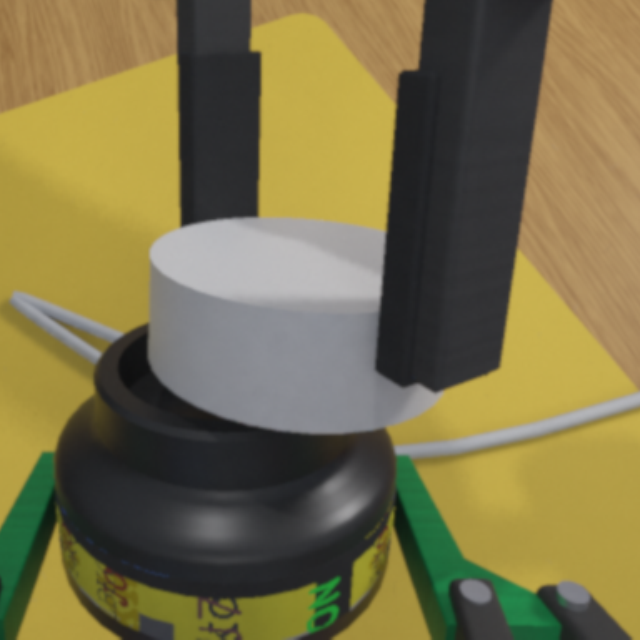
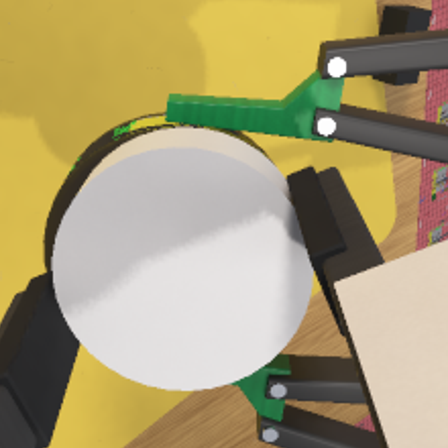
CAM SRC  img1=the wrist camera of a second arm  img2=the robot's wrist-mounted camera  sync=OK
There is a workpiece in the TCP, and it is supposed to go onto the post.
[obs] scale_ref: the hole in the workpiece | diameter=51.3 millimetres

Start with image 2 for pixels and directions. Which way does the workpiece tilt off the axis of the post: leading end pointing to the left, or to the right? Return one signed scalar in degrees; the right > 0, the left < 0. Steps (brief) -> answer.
Leading end at (187, 242)
10 mm back along its center line: (184, 257)
If it were straight, that would be at (185, 259)
The difference has a component of 1.4 px to the left
At about 4.52 px/mm, that's 1.4 / 4.52 = 0.3 mm
Its back end leans asin(0.3 / 10) = 2° that way, so its leading end points to the right
So: 2
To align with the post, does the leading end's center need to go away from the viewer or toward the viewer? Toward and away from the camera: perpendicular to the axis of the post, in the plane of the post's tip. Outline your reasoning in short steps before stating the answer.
Image 2: leading end at (187, 242), post at (168, 285)
Image 1: leading end at (294, 354), post at (225, 360)
Let g be the gap along the axis, d the offset away from image 2's camera, and s the offset to the right in image 2
s ≈ 3.4 mm
In image 2 it looks -10.4 mm out along the axis: 0.43 g + 0.9 d - 0.02 s = -10.4
In image 1 it looks 1.2 mm out along the axis: 0.88 g - 0.01 d - 0.47 s = 1.2
Solving: g = 3.0 mm, d = -12.9 mm
So: away
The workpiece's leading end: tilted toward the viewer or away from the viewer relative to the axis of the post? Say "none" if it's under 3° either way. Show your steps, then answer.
Leading end at (187, 242)
10 mm back along its center line: (184, 257)
If it were straight, that would be at (185, 259)
The difference has a component of 1.7 px toward the viewer
At about 4.15 px/mm, that's 1.7 / 4.15 = 0.4 mm
Its back end leans asin(0.4 / 10) = 2° that way, so its leading end points away from the viewer
So: none
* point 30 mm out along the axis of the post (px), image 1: (225, 212)
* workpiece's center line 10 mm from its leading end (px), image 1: (298, 305)
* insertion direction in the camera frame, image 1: [0.00, 0.95, 0.31]
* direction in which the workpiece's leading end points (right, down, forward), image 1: [-0.04, 0.96, 0.28]
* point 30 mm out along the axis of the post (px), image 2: (161, 348)
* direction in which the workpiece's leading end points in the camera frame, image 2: [0.04, -0.29, 0.96]
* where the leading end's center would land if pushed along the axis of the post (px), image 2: (187, 237)
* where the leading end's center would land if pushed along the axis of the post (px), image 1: (293, 368)
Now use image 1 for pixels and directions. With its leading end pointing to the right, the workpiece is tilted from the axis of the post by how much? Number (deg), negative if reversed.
-2
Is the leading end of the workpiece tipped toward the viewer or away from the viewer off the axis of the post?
toward
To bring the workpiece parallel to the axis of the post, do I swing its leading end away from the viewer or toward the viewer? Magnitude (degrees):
away, 2°
